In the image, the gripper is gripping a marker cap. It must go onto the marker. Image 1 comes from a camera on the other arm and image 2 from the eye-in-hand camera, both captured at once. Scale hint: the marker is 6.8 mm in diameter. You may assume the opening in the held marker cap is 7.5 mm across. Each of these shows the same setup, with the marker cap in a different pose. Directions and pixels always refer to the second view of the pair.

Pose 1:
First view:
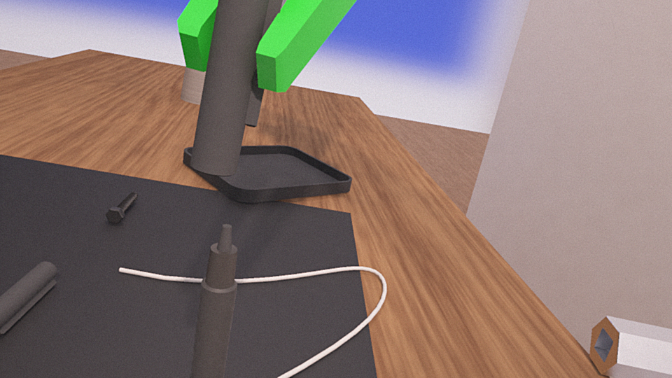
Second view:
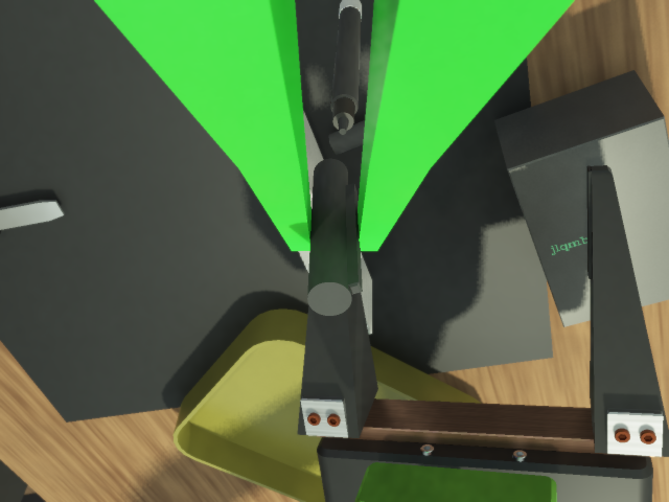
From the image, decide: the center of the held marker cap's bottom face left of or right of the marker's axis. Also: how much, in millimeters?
left, 2.5 mm
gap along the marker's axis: 14.2 mm

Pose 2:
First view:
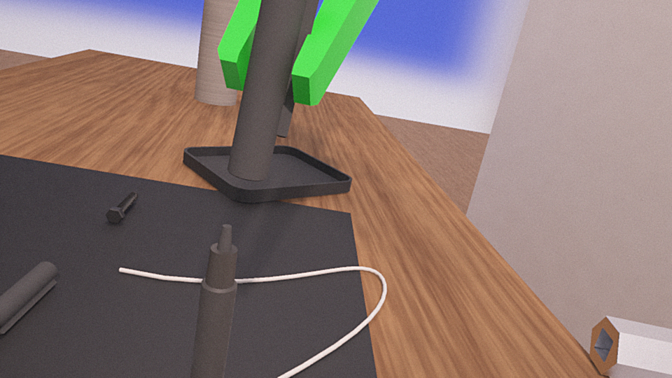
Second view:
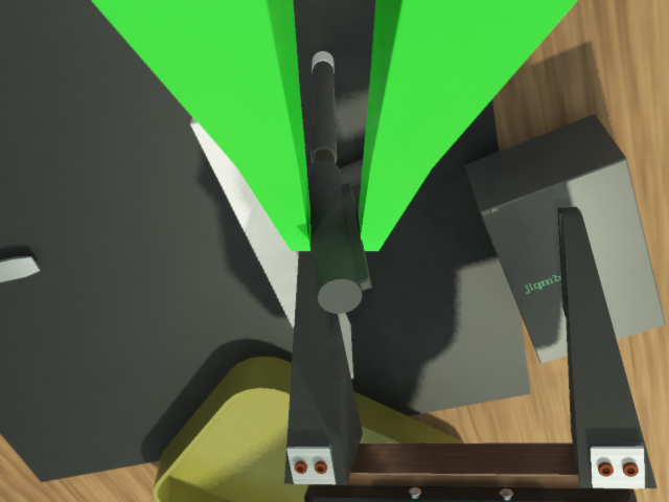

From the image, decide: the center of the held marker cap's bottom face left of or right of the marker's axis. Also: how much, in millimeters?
left, 0.2 mm
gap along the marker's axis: 10.3 mm

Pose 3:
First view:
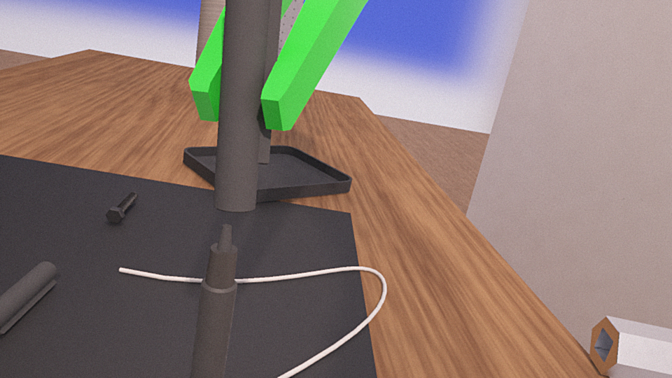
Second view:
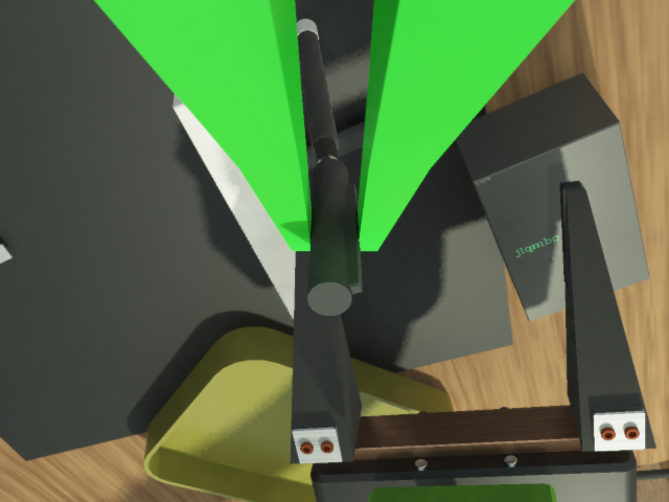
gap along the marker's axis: 3.4 mm

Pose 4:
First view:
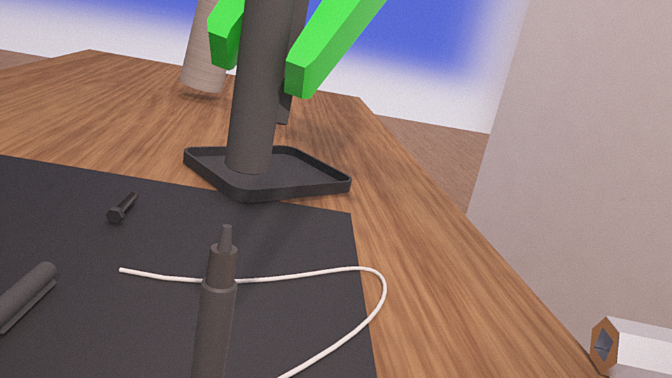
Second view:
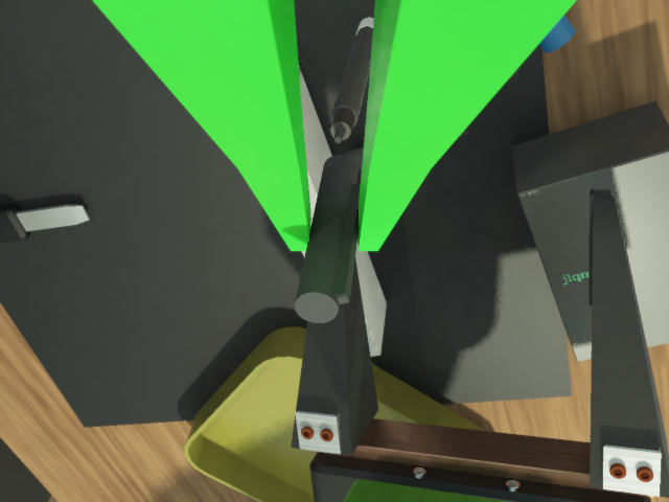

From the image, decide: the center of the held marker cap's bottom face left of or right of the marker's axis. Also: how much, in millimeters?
right, 2.9 mm
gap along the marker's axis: 15.3 mm
